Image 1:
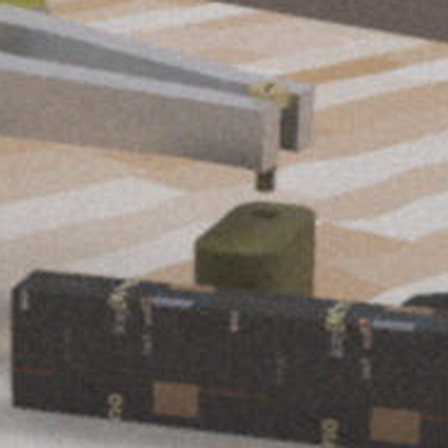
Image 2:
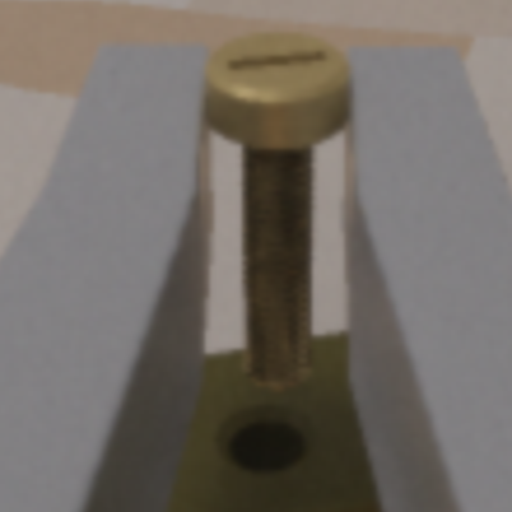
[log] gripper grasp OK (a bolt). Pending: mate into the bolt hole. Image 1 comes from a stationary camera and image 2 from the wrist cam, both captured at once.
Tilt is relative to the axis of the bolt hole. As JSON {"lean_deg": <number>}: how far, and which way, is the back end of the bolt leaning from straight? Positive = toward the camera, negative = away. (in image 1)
{"lean_deg": 4}
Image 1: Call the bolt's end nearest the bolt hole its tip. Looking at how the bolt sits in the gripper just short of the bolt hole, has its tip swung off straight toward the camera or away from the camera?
Its tip has swung 4° away from the camera.
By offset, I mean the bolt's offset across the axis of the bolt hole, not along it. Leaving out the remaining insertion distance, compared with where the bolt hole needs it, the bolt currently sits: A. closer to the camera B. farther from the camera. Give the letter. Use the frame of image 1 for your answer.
A
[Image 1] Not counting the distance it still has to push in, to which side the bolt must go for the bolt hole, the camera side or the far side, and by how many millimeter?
To the far side, 2 mm.
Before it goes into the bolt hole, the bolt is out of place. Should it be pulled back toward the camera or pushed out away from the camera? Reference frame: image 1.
Pushed out
